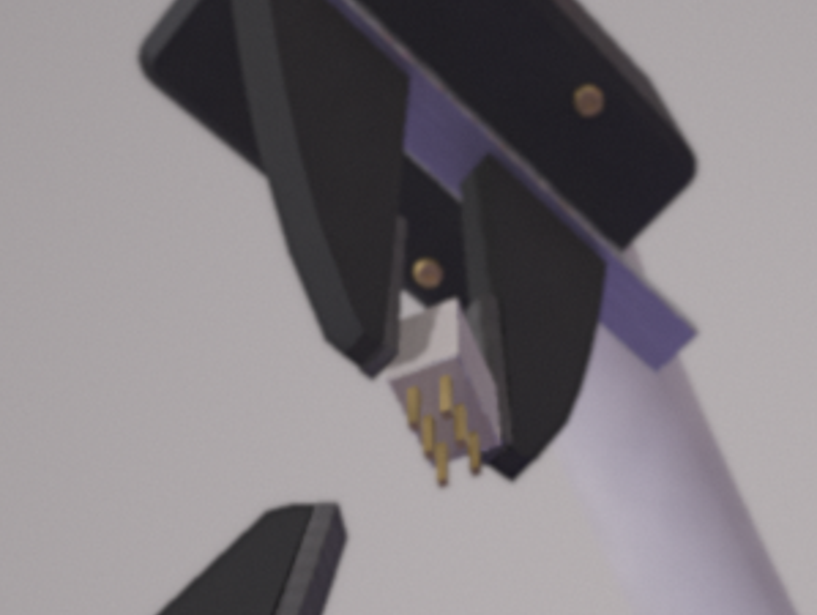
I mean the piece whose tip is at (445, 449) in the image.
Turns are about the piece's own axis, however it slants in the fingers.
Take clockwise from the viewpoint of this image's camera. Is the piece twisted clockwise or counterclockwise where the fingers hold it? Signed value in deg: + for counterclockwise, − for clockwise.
-26

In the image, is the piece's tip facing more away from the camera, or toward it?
toward

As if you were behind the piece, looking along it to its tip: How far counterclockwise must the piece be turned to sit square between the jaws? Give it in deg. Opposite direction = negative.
-26

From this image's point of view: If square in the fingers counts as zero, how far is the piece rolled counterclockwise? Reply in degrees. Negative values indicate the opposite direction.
-26

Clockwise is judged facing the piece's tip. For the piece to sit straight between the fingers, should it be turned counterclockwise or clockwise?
counterclockwise
